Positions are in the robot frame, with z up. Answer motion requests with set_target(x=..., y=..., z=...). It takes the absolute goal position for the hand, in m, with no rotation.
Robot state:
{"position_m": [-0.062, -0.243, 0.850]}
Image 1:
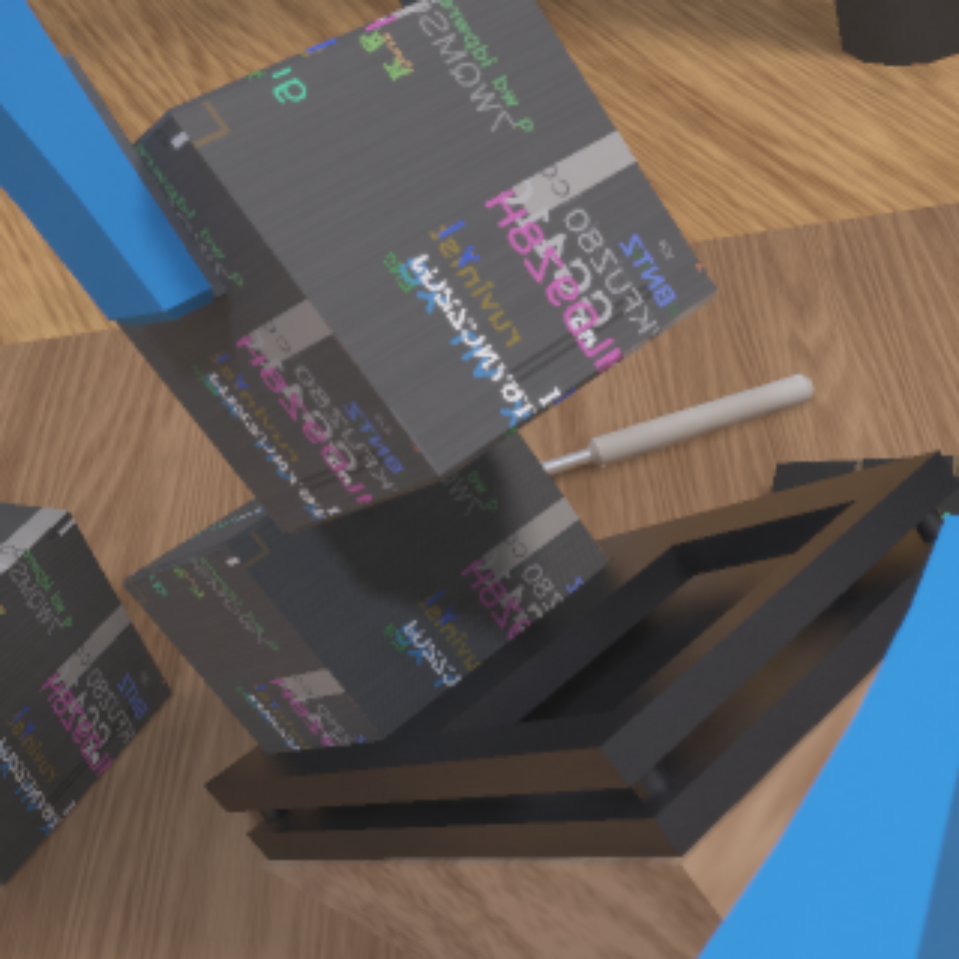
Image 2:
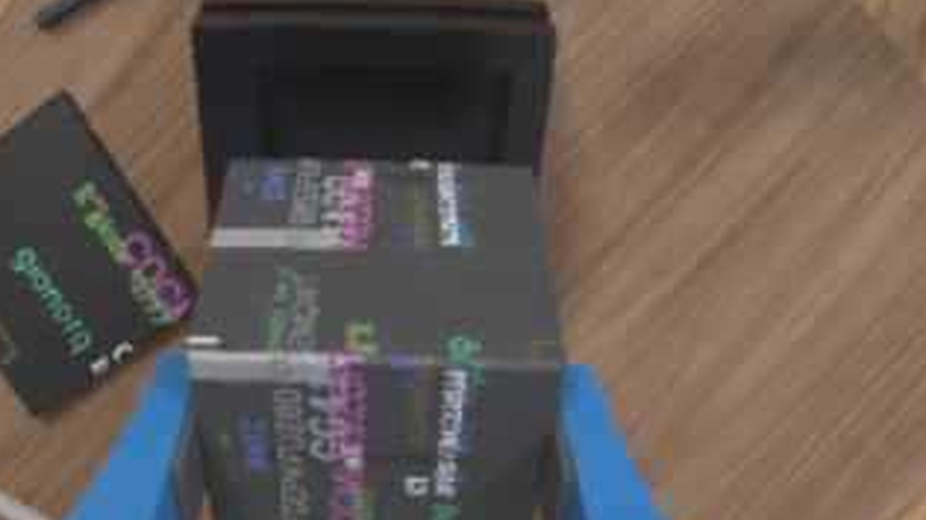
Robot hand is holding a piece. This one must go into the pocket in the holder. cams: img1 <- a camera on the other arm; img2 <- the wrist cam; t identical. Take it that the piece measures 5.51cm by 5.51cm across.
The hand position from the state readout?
[-0.062, -0.243, 0.850]
